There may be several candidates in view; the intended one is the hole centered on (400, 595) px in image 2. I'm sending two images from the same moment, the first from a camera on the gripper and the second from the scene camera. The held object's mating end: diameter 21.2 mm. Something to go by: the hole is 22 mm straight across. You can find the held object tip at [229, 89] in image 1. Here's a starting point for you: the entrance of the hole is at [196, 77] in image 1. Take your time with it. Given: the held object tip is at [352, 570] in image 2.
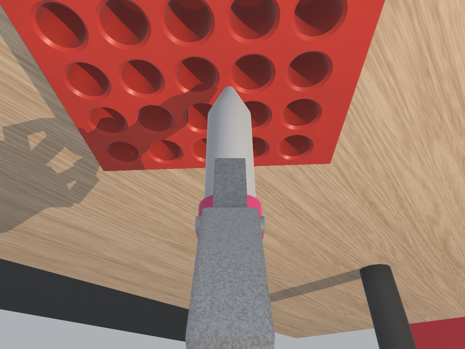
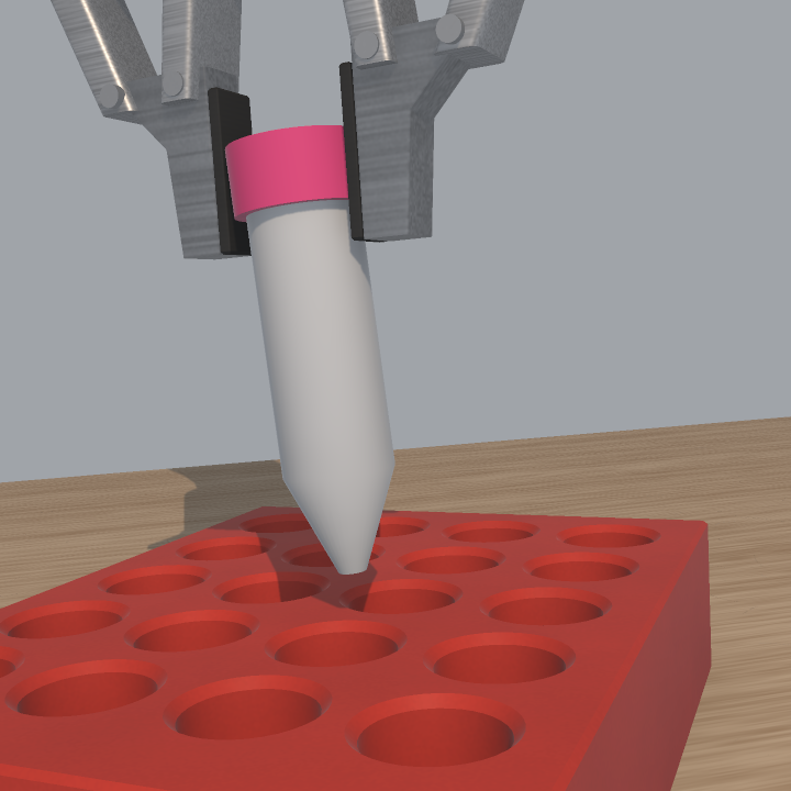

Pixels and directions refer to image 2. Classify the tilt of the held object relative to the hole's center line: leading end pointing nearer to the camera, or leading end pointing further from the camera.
Nearer
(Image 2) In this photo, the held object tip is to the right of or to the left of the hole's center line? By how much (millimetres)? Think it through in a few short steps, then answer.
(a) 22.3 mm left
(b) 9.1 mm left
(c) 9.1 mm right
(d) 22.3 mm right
Leading end at [352, 570], hole at [400, 595]
Gap along the axis ≈ 9.6 mm
Pushed straight in, it lands at [355, 620]
Its miss has a component of 46.4 px to the left
Scale that way ≈ 5.09 px/mm
Offset = 46.4 / 5.09 = 9.1 mm
Final answer: b
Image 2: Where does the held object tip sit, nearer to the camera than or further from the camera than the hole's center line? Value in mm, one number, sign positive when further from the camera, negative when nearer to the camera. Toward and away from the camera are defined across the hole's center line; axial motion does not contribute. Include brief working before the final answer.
Image 2: leading end at [352, 570], hole at [400, 595]
Image 1: leading end at [229, 89], hole at [196, 77]
Let g be the gap along the axis, d the offset away from image 2's camera, and s the offset to the right in image 2
s ≈ -9.1 mm
In image 2 it looks 5.0 mm out along the axis: 0.96 g + 0.27 d + 0.01 s = 5.0
In image 1 it looks 17.7 mm across the axis (right is positive): -0.79 d - 0.61 s = 17.7
Solving: g = 9.6 mm, d = -15.4 mm
Final answer: -15.4
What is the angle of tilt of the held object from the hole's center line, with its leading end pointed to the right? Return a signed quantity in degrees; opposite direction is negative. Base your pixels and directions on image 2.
5
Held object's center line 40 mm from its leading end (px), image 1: [229, 151]
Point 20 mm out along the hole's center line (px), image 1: [193, 101]
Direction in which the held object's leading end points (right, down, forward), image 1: [-0.01, -0.84, 0.54]
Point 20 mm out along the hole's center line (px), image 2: [395, 498]
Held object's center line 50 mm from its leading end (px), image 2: [316, 307]
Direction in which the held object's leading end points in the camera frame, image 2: [0.13, 0.99, 0.05]
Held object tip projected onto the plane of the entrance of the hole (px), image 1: [229, 78]
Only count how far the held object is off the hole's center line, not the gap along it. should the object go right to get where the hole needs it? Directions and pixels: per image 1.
no
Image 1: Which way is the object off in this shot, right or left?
It's off to the right.
